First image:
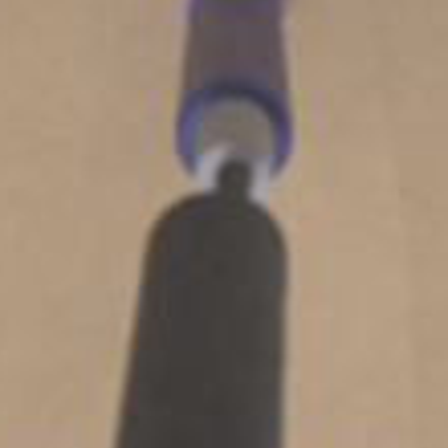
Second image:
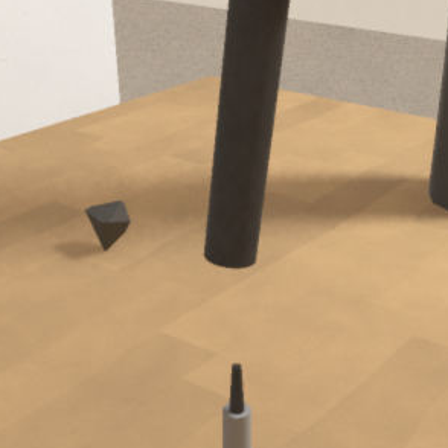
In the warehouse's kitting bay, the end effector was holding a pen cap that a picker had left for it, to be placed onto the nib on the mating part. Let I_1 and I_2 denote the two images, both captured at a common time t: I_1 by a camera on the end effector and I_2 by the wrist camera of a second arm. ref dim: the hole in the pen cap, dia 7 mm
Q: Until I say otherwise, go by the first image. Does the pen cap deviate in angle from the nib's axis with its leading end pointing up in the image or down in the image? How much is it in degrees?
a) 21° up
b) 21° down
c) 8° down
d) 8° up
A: d
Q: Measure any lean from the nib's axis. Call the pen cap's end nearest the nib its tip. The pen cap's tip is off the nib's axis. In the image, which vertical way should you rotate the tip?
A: Down
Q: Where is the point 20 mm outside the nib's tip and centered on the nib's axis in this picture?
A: (233, 281)
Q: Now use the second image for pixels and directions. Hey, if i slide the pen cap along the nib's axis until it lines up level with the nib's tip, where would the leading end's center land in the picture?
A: (230, 372)
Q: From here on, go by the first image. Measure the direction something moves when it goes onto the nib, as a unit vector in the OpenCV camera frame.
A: [0.00, -0.23, 0.97]
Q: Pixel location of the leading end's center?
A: (216, 255)
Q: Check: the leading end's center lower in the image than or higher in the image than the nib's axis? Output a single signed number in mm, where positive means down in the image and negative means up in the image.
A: -2.5
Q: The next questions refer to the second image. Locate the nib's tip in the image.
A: (236, 365)
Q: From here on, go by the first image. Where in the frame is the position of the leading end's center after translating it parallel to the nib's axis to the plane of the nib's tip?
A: (219, 175)
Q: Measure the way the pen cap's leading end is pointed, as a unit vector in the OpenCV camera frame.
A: [0.03, -0.36, 0.93]
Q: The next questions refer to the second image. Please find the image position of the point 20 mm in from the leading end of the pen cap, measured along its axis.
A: (243, 142)
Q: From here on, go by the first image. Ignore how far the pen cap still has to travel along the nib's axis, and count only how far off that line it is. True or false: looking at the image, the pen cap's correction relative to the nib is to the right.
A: True
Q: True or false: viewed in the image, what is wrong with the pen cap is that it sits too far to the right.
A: False
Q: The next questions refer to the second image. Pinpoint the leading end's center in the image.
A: (229, 259)
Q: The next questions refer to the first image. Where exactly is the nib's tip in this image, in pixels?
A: (233, 210)
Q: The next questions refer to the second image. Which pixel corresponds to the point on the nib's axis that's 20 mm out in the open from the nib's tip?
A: (236, 269)
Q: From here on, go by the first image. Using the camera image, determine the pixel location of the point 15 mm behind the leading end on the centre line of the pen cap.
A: (207, 352)
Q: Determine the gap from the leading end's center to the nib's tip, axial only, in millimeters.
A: 23.2
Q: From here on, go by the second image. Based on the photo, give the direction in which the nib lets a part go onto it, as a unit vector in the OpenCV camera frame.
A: [-0.01, 0.83, 0.56]
